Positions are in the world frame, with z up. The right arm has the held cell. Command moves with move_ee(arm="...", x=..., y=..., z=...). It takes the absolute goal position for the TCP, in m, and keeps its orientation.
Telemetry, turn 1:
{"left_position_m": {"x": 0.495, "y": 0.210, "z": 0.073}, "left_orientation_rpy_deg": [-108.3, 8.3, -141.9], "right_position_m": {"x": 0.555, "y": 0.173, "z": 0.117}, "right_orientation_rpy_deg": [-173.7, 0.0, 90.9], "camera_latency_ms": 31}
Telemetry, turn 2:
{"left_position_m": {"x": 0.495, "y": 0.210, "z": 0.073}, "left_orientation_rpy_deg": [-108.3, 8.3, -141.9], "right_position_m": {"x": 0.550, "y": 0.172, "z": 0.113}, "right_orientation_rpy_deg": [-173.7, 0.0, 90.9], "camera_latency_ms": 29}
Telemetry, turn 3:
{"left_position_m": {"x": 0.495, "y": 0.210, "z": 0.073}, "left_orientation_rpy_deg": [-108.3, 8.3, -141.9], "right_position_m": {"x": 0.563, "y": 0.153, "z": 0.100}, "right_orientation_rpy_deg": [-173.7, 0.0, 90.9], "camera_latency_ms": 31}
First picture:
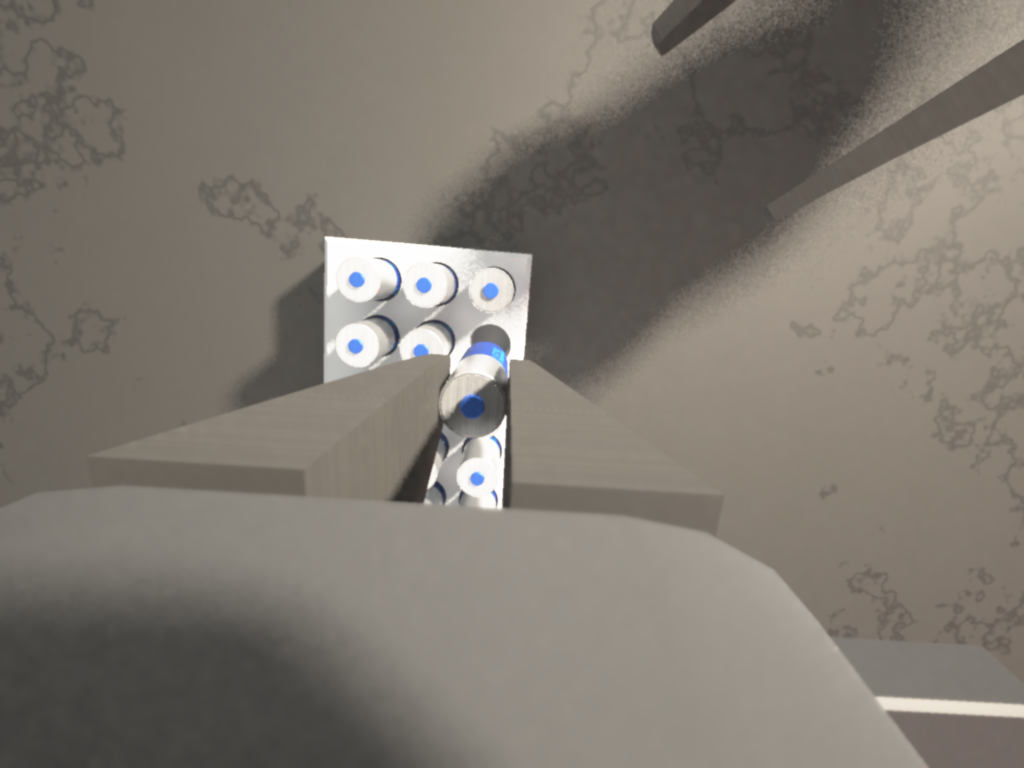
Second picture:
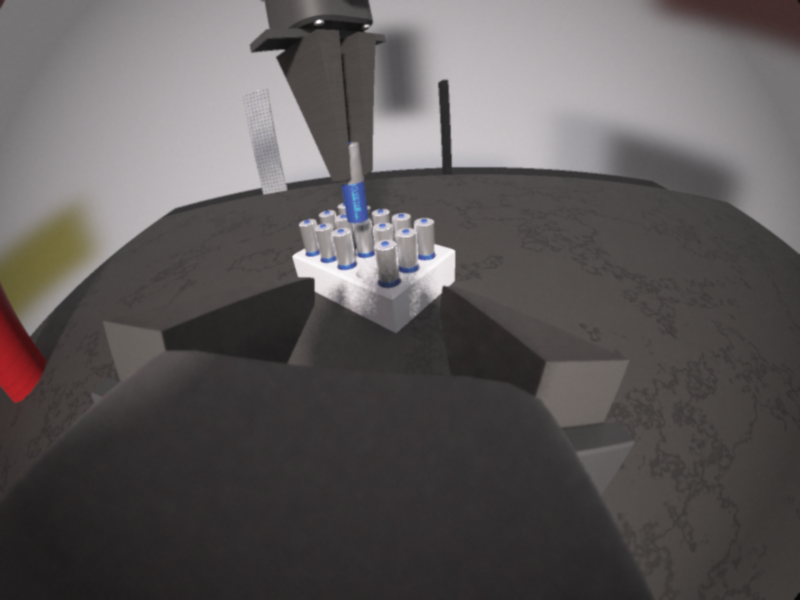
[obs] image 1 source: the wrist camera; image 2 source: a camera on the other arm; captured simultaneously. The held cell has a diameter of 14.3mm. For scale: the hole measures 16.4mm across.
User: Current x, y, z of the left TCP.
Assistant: {"x": 0.495, "y": 0.210, "z": 0.073}

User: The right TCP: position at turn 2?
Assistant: {"x": 0.550, "y": 0.172, "z": 0.113}

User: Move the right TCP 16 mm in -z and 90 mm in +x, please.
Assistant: move_ee(arm="right", x=0.653, y=0.153, z=0.084)
